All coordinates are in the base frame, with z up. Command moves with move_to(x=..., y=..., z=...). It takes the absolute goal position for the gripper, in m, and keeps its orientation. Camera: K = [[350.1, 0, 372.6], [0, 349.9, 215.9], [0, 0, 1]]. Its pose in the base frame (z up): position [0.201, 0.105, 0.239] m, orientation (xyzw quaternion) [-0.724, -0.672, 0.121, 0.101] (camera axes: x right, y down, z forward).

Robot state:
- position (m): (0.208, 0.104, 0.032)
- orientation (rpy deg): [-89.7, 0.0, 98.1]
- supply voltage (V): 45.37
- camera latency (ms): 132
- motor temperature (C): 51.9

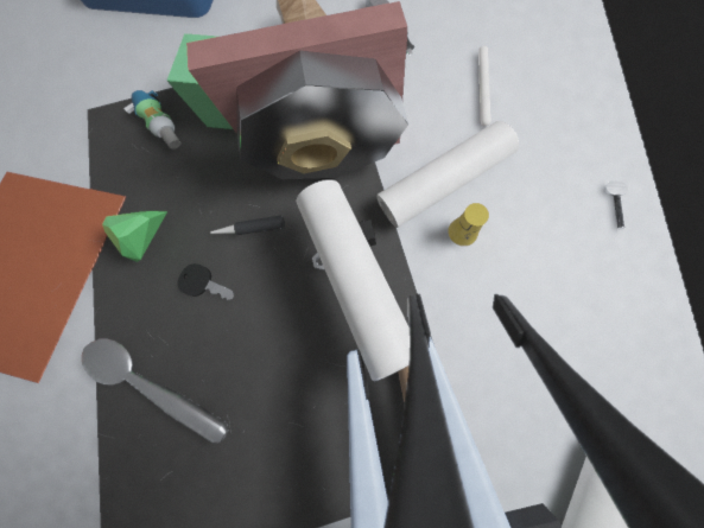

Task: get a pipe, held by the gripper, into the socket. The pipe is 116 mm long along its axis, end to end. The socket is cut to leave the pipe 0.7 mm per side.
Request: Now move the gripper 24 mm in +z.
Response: move_to(x=0.208, y=0.104, z=0.056)
